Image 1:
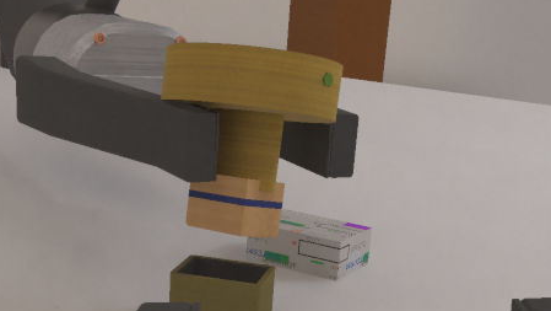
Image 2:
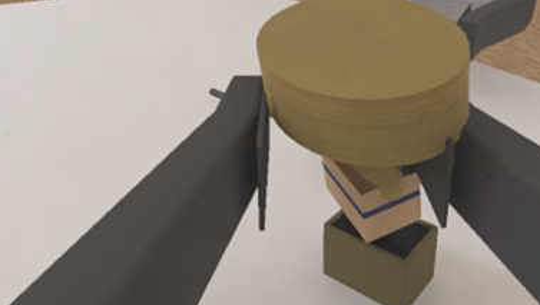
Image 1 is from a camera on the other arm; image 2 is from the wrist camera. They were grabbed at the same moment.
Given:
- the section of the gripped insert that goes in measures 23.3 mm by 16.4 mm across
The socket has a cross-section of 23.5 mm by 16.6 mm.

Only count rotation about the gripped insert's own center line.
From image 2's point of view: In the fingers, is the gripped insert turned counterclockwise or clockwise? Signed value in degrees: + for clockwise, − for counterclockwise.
-21.6
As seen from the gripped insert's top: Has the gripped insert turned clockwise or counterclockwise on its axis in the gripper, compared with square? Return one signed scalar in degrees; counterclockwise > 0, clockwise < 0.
21.6
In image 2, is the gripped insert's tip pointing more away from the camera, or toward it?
Away
